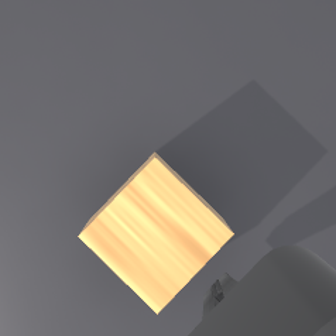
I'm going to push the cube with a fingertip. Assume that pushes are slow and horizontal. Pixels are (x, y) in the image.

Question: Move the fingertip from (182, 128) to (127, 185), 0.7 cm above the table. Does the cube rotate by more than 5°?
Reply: Yes.
